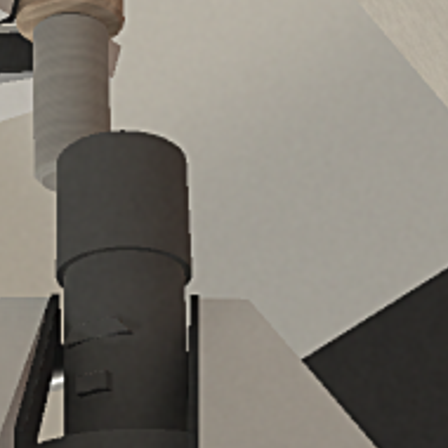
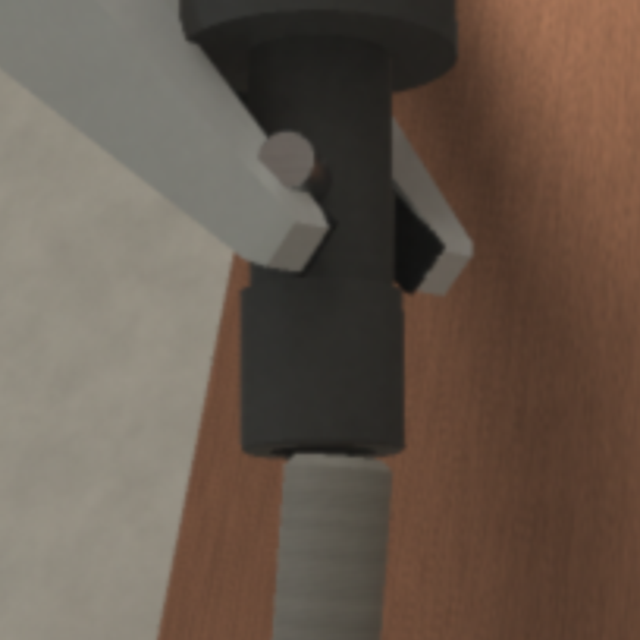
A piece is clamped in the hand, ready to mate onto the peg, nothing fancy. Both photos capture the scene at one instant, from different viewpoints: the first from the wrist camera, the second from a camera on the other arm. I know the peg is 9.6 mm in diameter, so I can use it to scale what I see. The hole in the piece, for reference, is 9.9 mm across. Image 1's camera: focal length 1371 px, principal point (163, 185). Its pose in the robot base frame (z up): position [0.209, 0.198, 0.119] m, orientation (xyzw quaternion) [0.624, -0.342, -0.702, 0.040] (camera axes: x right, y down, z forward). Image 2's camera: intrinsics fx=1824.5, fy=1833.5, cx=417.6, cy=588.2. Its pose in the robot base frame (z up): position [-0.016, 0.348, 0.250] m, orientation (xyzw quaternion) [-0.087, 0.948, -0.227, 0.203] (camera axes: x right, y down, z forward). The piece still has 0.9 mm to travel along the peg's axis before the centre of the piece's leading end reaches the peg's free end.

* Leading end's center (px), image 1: (121, 162)
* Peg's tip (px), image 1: (73, 181)
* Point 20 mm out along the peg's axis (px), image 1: (76, 338)
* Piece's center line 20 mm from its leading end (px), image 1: (125, 319)
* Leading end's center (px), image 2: (323, 452)
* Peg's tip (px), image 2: (339, 457)
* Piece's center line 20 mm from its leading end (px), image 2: (321, 238)
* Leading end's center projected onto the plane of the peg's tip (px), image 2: (322, 461)
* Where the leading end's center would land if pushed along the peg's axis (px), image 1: (121, 155)
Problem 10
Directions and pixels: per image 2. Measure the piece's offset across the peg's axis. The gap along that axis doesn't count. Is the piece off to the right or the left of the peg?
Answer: It's off to the left.
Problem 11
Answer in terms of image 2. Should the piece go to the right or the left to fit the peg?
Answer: It should go to the right.
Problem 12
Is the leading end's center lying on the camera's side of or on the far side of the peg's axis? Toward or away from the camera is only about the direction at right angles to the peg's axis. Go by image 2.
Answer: Far side
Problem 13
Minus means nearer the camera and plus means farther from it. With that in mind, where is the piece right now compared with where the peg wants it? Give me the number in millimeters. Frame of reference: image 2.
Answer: +9.4 mm
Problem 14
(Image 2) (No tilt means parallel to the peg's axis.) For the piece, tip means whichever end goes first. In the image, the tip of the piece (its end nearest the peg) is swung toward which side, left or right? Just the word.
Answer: right
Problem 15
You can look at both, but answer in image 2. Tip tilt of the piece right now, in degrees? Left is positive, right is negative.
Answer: -4.6°
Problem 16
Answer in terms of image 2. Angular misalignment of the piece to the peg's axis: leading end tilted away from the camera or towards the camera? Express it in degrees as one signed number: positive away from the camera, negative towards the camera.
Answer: -3.4
